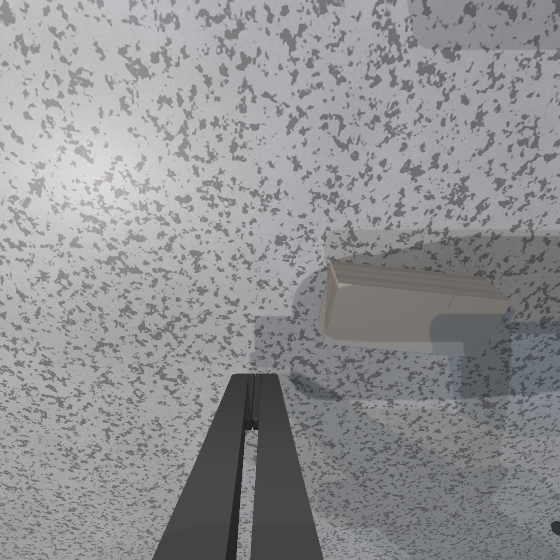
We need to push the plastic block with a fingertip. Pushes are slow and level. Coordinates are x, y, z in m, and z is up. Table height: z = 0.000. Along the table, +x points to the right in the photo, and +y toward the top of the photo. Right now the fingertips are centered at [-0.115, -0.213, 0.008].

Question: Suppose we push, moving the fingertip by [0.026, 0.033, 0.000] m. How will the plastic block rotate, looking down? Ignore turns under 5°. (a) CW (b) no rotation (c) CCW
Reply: a

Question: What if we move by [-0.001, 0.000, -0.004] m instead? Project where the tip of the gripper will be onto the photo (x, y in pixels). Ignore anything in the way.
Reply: [252, 368]
